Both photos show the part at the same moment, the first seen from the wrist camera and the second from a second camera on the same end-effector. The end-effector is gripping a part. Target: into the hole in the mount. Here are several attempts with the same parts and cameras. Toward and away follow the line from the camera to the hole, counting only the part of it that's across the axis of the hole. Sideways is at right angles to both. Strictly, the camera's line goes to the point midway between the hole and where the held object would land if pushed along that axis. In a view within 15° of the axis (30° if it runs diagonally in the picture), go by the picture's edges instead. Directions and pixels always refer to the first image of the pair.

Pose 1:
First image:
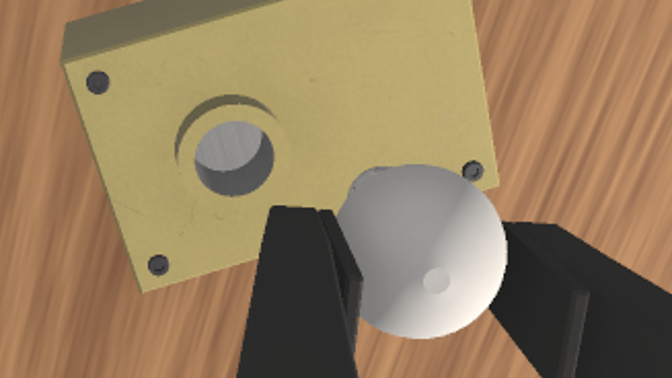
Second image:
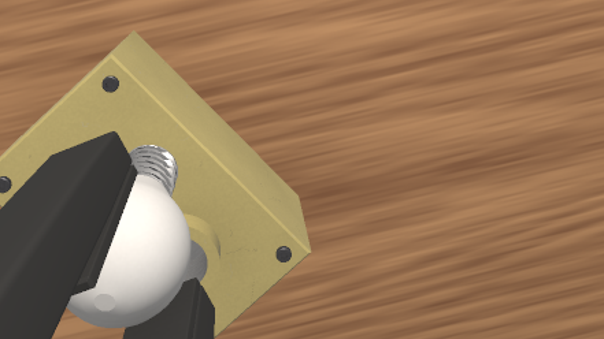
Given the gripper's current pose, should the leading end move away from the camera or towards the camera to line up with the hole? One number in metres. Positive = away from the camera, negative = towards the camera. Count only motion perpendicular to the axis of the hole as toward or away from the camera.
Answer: -0.0210
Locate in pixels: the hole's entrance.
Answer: (234, 159)
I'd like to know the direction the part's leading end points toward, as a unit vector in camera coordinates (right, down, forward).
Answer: [-0.02, -0.25, 0.97]
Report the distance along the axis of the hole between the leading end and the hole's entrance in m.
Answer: 0.0040 m

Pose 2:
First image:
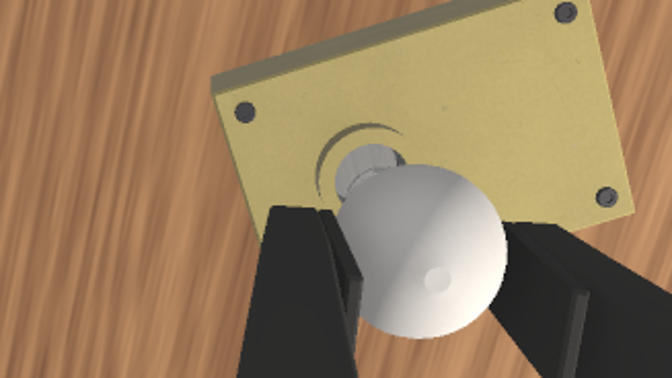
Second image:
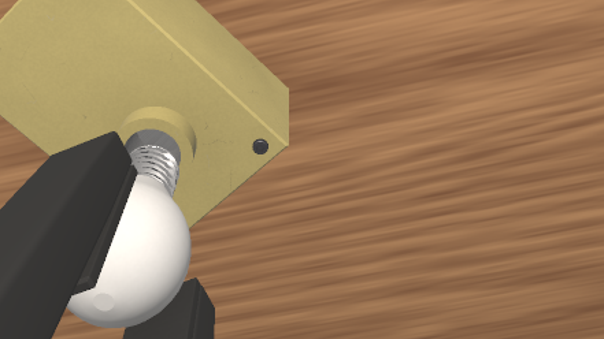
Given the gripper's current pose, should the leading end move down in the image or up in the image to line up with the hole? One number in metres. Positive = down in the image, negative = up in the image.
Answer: -0.0020
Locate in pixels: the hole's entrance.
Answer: (372, 181)
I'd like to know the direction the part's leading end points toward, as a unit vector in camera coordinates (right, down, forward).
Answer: [-0.04, -0.24, 0.97]
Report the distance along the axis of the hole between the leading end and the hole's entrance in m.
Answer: 0.0080 m

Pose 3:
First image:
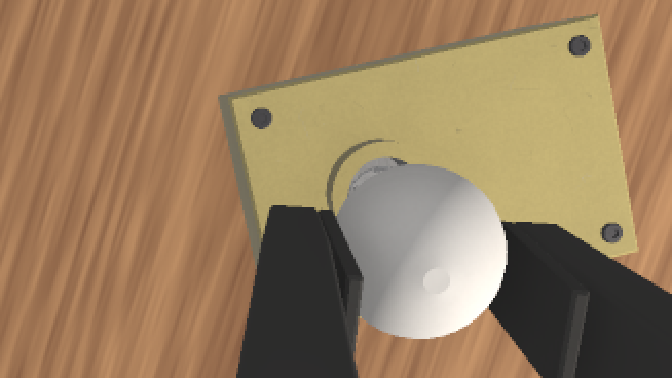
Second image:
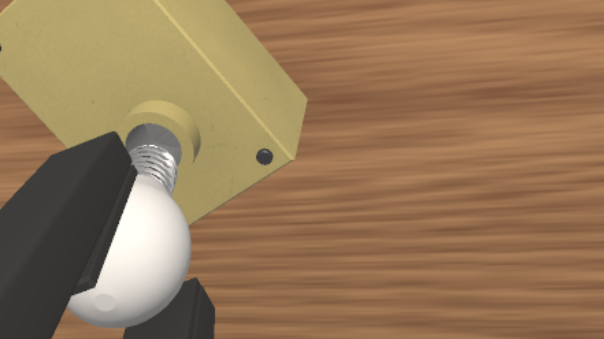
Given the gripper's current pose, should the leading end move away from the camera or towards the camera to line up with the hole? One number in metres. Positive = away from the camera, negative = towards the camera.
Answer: 0.0018
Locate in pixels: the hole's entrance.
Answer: (386, 195)
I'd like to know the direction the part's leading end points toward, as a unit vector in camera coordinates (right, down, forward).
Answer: [-0.02, -0.25, 0.97]
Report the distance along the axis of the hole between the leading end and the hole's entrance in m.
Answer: 0.0054 m

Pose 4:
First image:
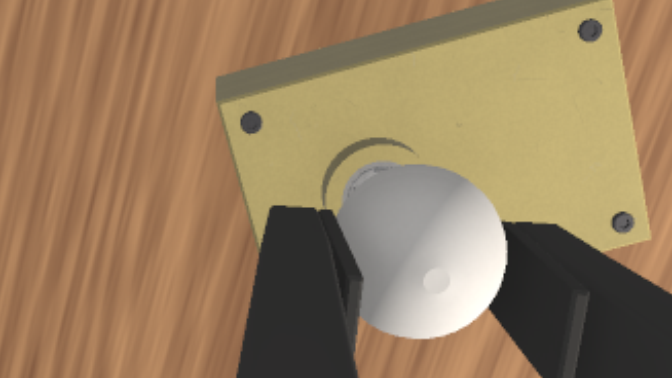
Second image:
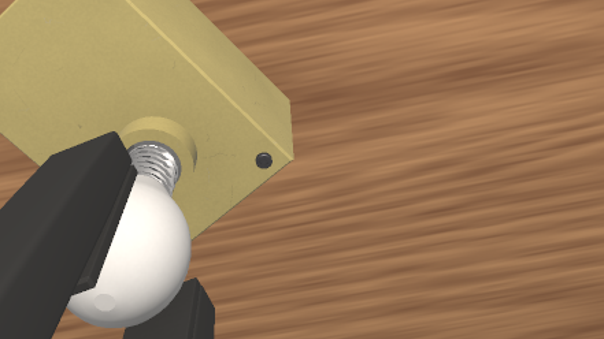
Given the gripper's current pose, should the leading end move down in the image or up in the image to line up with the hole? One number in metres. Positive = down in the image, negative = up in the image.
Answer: 0.0000
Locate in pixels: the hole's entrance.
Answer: (381, 199)
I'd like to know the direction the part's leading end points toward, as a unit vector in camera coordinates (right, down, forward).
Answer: [-0.02, -0.25, 0.97]
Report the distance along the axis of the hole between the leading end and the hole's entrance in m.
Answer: 0.0001 m

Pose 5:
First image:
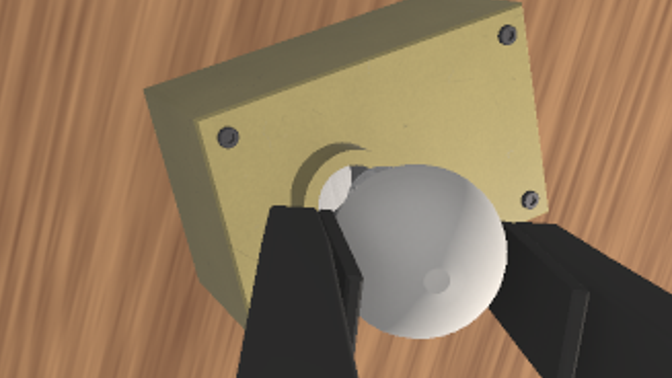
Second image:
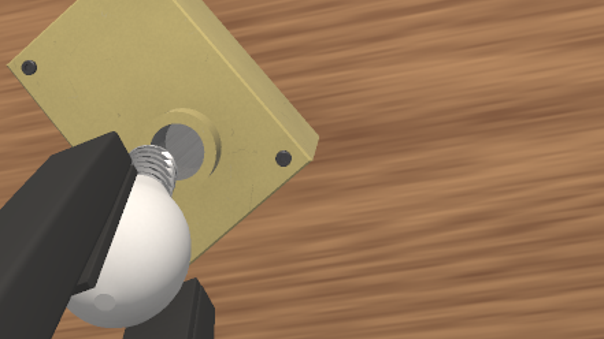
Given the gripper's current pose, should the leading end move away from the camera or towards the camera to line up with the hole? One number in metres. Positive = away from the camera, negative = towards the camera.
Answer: 0.0019
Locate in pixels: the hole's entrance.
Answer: (351, 201)
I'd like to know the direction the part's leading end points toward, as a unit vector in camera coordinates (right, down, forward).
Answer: [-0.02, -0.25, 0.97]
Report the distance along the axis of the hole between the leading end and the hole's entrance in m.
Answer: 0.0117 m

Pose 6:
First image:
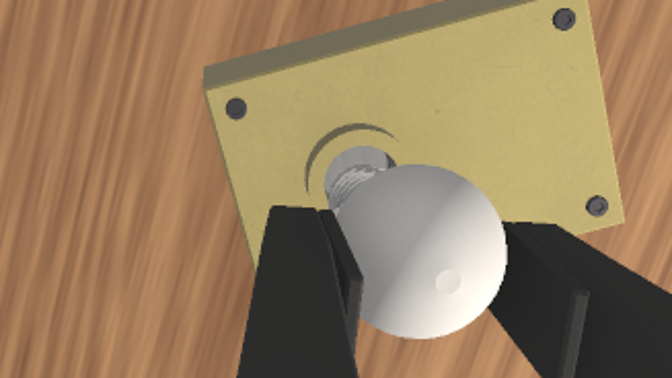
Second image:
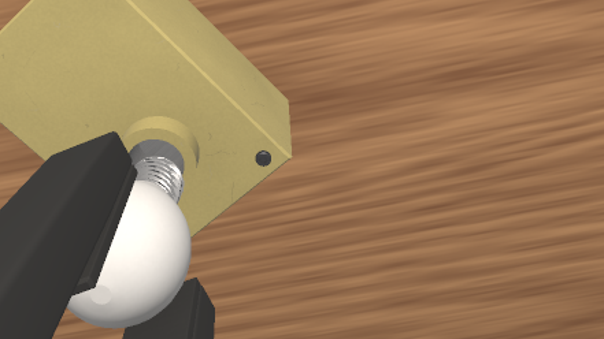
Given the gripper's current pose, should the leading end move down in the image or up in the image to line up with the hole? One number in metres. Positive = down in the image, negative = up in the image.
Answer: -0.0013
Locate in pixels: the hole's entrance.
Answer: (362, 183)
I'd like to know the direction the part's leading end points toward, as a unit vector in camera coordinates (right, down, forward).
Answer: [-0.15, -0.26, 0.95]
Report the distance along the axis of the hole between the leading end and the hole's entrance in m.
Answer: 0.0067 m
